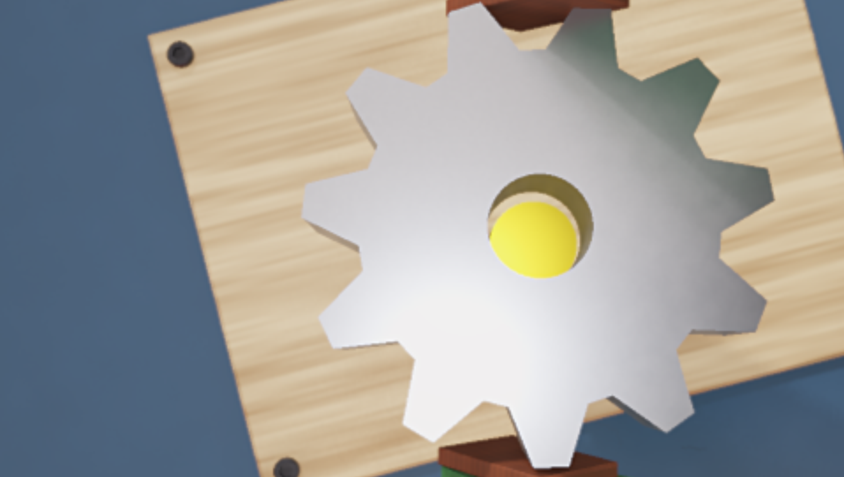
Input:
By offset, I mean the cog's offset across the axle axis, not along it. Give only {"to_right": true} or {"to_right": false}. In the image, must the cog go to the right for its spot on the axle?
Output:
{"to_right": true}
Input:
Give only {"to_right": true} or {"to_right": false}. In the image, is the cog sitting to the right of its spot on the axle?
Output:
{"to_right": false}
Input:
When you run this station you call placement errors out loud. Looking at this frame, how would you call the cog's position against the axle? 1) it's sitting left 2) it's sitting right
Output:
1
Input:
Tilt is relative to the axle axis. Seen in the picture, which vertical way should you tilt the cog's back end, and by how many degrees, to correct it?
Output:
Down, 5°
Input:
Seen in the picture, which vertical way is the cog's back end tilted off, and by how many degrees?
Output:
Up, 5°
